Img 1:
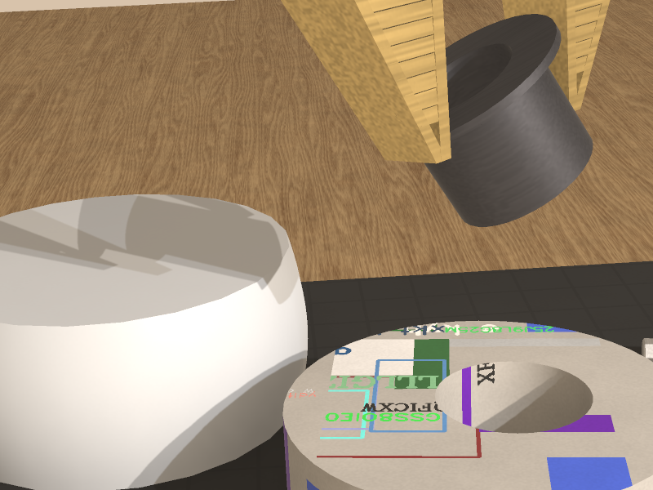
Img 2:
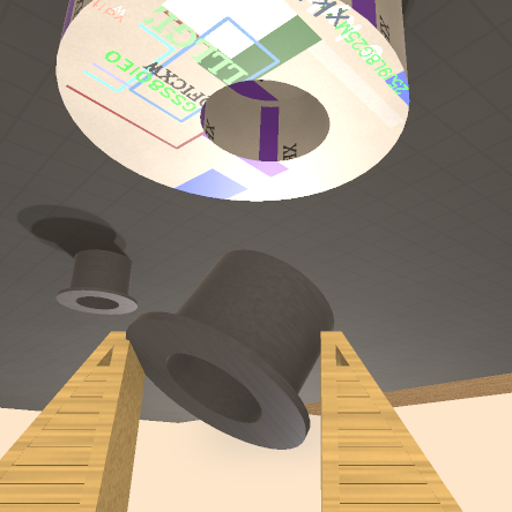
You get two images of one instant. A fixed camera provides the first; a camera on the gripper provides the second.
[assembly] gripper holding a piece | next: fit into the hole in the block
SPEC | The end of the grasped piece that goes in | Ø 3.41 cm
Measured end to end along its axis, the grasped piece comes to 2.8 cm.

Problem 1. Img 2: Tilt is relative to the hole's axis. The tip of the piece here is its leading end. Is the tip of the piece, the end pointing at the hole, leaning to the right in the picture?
Yes
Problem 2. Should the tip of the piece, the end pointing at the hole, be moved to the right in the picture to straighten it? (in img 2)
No
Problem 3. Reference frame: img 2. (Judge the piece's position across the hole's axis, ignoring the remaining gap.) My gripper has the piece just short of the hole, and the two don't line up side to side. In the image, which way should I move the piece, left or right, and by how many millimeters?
Left, 4 mm
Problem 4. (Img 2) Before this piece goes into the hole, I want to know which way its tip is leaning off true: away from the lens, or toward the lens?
Away from the lens
